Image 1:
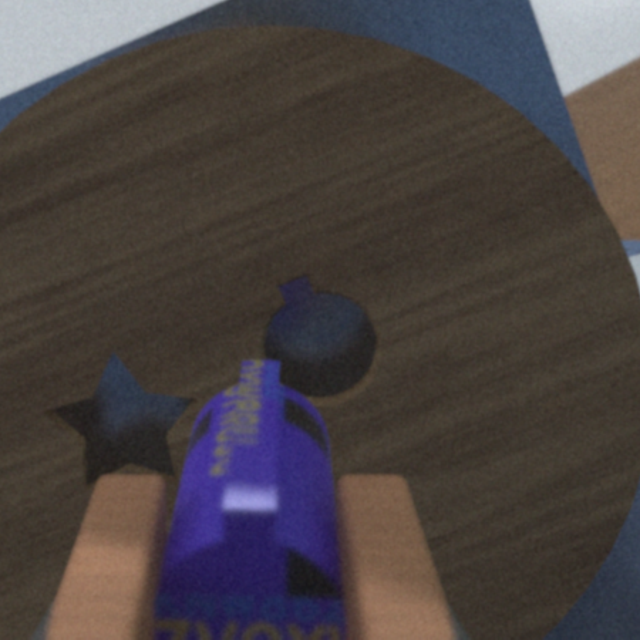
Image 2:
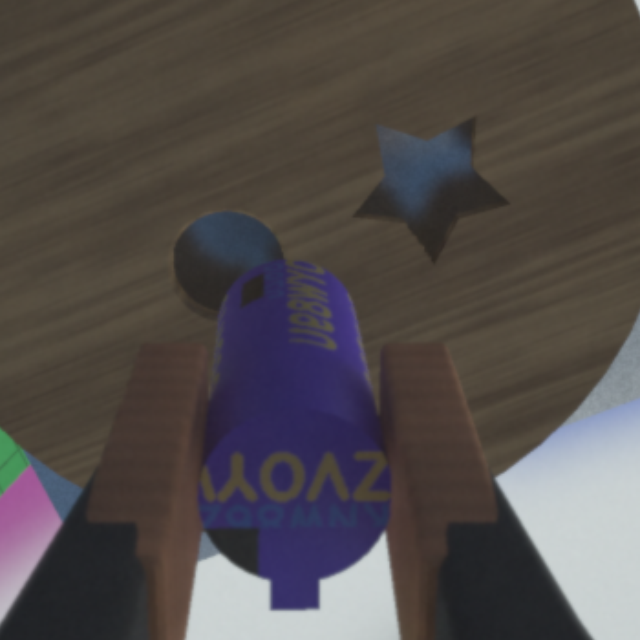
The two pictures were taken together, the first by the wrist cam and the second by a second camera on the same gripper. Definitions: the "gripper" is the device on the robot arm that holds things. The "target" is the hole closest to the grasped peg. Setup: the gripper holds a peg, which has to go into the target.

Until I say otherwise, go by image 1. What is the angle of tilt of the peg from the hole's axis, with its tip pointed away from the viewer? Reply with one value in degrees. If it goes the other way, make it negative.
-0.7
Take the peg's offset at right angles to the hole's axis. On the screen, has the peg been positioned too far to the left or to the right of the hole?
It has been positioned too far to the left.
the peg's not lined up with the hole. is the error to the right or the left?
to the left
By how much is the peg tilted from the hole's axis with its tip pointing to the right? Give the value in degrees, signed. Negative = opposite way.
1.9
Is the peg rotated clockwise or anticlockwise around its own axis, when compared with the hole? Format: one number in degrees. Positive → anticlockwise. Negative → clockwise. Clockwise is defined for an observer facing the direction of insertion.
-23.5
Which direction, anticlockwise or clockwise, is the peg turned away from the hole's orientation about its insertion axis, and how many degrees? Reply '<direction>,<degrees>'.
clockwise,23.5
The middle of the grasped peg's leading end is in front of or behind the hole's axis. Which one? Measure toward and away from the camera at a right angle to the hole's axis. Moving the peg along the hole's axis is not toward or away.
behind
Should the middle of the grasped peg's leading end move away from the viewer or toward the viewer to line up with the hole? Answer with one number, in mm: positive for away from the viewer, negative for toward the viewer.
-2.3
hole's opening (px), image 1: (321, 349)
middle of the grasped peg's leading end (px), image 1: (259, 446)
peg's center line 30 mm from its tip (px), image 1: (251, 581)
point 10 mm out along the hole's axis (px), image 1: (325, 371)
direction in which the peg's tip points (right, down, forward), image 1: [0.03, -0.24, 0.97]
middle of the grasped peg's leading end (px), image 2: (287, 324)
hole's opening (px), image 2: (227, 266)
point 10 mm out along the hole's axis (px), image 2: (222, 292)
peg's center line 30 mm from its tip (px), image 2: (293, 455)
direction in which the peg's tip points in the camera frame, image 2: [-0.03, -0.21, 0.98]
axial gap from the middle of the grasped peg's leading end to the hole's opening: 28.1 mm
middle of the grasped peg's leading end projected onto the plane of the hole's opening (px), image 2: (289, 246)
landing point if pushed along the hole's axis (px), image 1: (259, 370)
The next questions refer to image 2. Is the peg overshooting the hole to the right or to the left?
right
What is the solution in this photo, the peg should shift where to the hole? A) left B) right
A
